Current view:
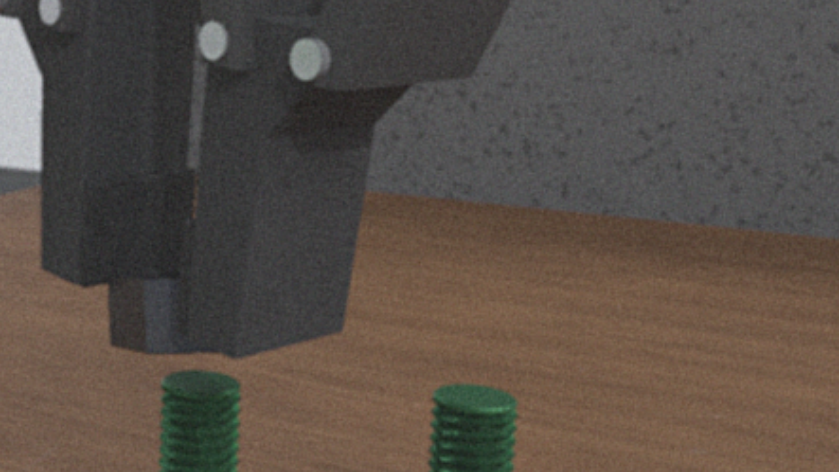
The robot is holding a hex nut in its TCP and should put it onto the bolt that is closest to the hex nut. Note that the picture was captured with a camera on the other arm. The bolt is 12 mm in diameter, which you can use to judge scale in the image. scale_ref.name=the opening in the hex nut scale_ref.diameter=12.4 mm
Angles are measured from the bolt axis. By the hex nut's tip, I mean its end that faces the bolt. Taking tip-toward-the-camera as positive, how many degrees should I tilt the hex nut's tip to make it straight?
-8.7 degrees
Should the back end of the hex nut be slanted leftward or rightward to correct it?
It should be slanted rightward.
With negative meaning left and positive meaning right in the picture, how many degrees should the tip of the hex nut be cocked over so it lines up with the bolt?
-3.9°
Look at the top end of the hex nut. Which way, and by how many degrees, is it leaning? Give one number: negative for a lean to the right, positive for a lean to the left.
+3.9°
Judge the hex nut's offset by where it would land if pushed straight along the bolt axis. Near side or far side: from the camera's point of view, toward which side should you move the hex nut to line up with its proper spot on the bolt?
Far side
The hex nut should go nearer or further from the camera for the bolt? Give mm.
Further, 1.9 mm.
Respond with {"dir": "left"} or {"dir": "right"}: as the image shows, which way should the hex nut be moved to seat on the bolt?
{"dir": "right"}
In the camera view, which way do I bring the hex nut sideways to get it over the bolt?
To the right
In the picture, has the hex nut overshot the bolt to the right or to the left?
It has overshot to the left.
